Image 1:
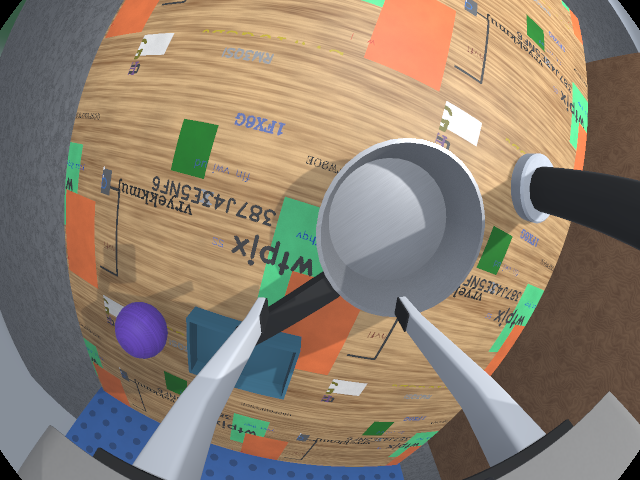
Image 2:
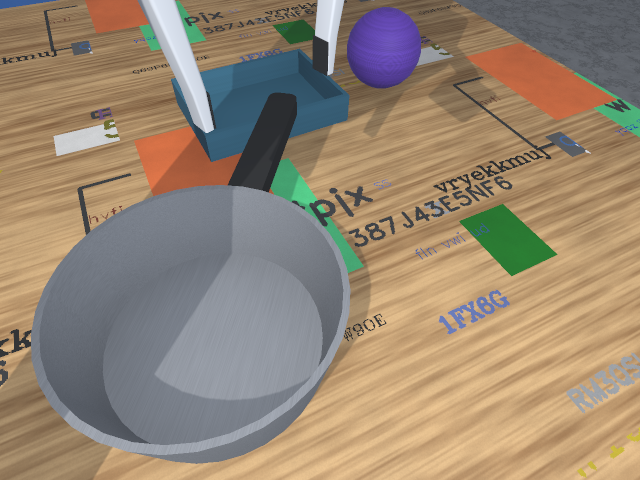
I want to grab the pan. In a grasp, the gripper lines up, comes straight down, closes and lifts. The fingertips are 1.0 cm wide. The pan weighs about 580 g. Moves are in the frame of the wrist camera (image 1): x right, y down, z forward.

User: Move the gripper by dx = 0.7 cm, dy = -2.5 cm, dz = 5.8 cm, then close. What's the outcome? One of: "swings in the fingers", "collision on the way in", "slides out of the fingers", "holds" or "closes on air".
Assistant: closes on air

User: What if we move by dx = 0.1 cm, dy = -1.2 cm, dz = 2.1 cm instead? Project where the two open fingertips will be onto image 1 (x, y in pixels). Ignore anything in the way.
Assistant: (276, 275) and (386, 275)

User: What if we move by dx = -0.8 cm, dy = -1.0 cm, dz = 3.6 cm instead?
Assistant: (267, 275) and (367, 276)

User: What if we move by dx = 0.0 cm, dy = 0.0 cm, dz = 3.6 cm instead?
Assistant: (280, 291) and (379, 291)

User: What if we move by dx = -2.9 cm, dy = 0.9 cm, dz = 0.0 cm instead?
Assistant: (216, 319) and (338, 324)
